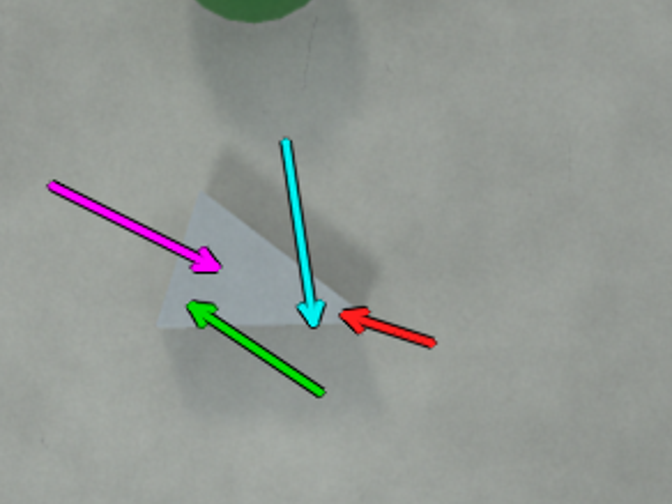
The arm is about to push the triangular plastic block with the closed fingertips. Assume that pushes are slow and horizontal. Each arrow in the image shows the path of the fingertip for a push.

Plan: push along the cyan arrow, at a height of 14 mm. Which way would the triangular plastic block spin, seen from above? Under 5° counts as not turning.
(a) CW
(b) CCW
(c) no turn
a

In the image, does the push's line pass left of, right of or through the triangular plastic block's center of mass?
Right of it

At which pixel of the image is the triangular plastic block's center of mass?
[241, 282]

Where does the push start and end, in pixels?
From [285, 142] to [313, 323]
